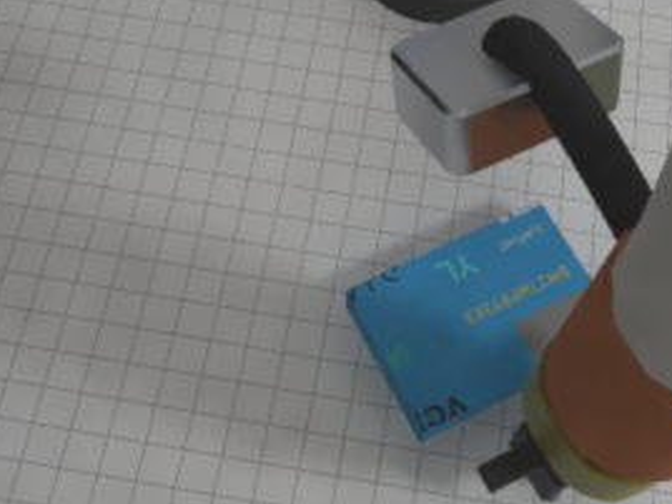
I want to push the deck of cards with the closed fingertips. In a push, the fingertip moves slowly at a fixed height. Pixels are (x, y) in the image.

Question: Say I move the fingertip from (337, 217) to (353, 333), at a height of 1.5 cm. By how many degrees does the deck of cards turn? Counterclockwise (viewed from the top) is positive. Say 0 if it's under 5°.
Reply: 24
